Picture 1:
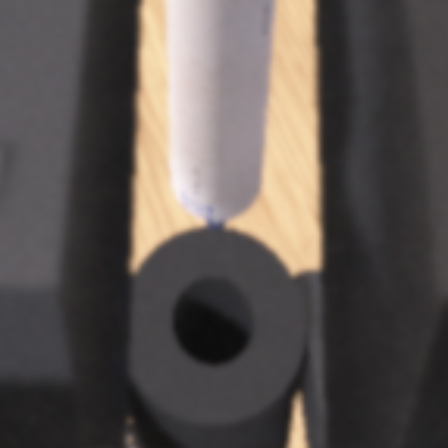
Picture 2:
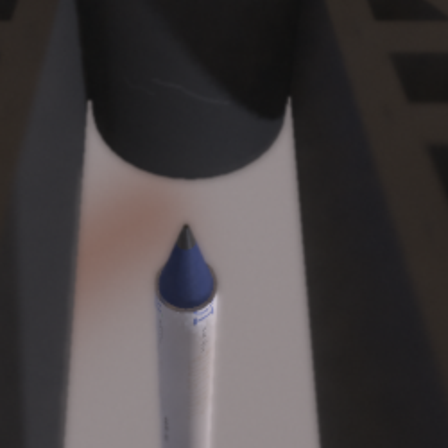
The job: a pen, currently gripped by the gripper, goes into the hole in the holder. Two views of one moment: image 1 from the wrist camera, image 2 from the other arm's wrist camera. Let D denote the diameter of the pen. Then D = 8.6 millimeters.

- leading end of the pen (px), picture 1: (216, 227)
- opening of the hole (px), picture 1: (213, 320)
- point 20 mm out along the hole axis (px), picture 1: (215, 248)
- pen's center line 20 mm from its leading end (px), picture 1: (218, 141)
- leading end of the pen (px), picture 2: (186, 225)
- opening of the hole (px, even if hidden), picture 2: (188, 101)
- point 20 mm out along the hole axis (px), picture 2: (187, 215)
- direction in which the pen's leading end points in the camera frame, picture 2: [0.00, -0.75, -0.66]
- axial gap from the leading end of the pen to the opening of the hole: 23.1 mm
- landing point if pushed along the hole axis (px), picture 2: (187, 96)
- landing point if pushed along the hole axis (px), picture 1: (213, 313)

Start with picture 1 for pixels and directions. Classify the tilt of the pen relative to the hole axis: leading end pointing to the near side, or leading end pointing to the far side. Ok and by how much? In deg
0.9 degrees to the far side

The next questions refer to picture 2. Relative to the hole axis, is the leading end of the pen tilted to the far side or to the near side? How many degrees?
0.9 degrees to the far side
